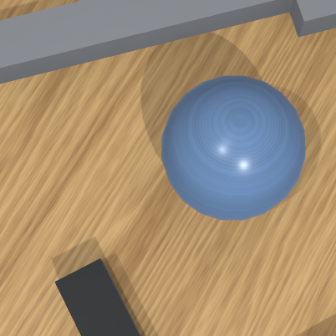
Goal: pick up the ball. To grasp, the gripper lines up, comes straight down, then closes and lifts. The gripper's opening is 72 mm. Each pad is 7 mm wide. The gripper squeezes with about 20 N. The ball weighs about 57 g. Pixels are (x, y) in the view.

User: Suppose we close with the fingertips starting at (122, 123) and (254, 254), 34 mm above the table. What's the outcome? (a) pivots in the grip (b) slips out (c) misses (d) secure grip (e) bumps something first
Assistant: b
